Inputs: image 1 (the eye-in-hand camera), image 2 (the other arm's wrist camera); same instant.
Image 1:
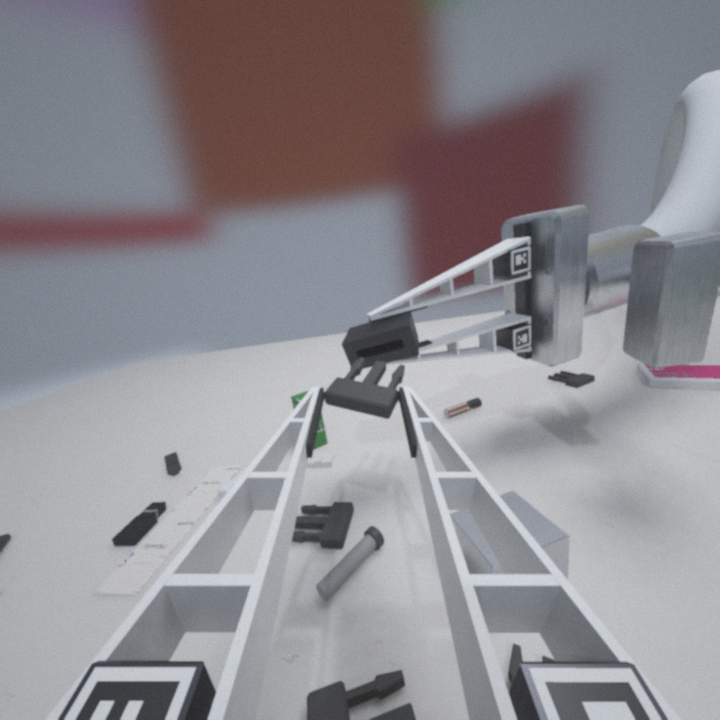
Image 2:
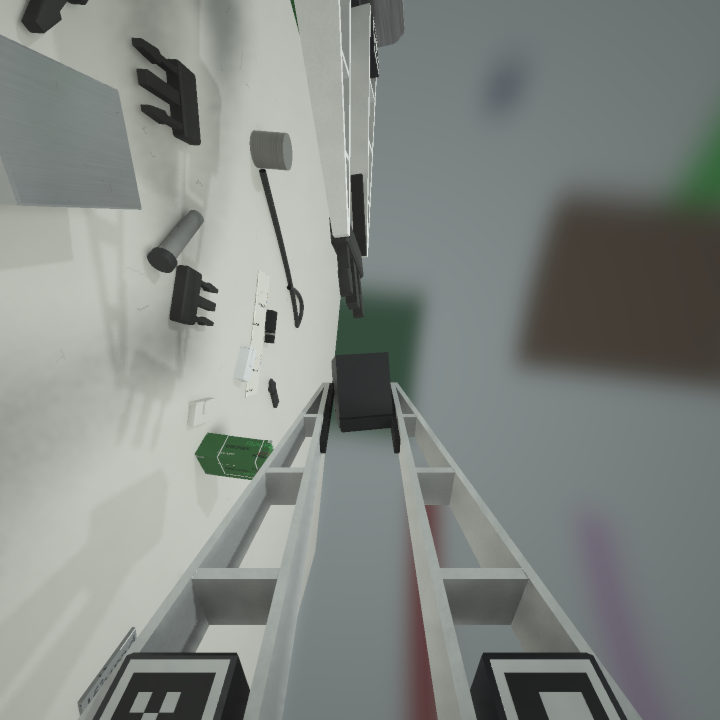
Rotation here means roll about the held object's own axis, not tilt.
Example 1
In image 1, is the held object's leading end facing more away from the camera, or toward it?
away
